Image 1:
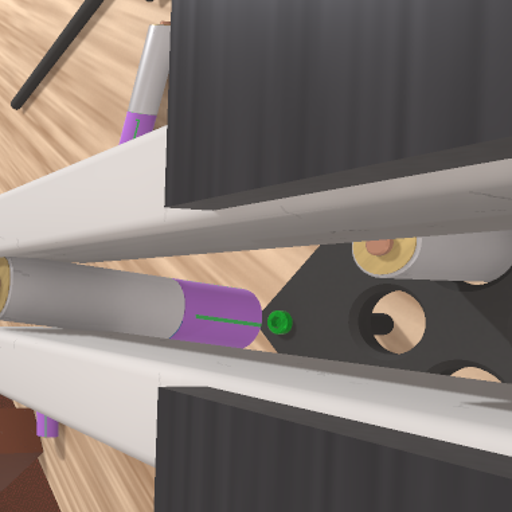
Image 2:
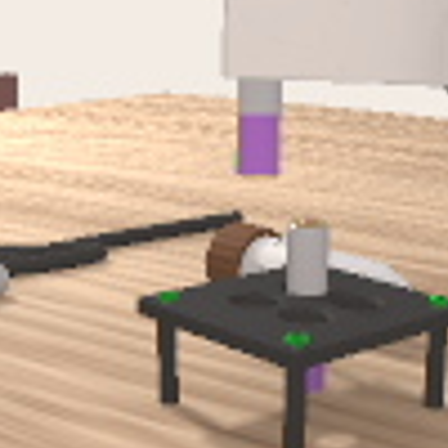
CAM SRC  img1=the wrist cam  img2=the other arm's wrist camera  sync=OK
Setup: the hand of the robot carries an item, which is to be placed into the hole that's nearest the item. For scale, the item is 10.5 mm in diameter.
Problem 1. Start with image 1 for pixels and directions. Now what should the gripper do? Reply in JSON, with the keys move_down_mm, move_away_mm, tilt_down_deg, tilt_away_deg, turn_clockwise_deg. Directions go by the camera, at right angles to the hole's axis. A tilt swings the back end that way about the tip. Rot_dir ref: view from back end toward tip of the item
{"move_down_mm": 0.0, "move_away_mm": 0.0, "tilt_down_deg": 6, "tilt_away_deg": 0, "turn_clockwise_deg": 0}
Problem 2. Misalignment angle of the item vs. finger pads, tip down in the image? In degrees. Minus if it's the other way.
6
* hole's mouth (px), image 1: (385, 322)
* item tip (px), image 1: (239, 319)
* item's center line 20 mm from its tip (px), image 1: (134, 305)
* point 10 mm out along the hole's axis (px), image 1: (340, 321)
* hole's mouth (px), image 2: (255, 299)
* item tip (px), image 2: (257, 175)
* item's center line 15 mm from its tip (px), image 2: (259, 112)
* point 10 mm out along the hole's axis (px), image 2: (256, 260)
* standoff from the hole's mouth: 31 mm
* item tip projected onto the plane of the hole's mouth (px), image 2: (255, 299)
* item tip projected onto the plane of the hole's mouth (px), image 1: (385, 322)
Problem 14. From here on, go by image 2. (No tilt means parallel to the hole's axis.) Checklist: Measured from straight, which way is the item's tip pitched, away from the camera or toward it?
The tip is pitched 6° toward the camera.
